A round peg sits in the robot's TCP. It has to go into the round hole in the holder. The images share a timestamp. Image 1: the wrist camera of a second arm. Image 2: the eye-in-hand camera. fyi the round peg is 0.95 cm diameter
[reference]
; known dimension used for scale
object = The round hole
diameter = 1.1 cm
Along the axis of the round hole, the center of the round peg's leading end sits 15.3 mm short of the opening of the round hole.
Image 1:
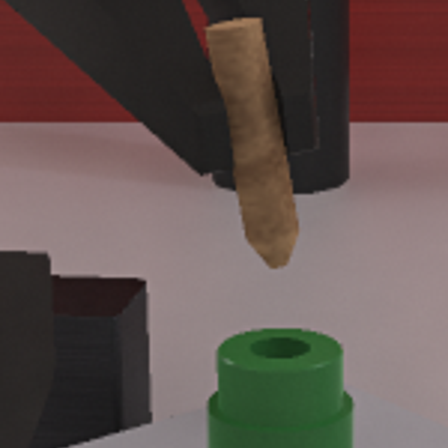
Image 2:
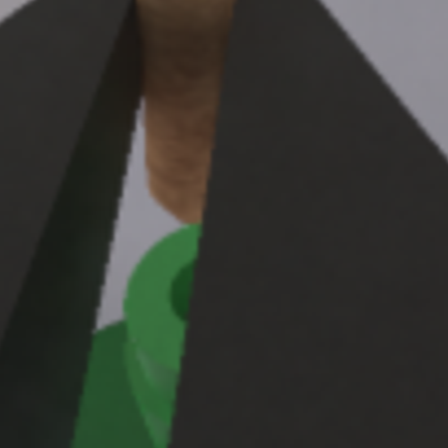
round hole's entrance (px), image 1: (279, 347)
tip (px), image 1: (278, 264)
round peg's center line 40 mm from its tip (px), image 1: (235, 39)
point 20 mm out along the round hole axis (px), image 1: (278, 239)
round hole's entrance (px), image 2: (214, 290)
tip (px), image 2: (190, 212)
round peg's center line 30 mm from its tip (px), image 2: (187, 21)
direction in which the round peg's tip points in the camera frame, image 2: [-0.01, 0.73, 0.69]
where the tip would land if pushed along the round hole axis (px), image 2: (214, 292)
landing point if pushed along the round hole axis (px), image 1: (279, 347)

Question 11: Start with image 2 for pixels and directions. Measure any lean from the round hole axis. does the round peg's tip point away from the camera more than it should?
yes
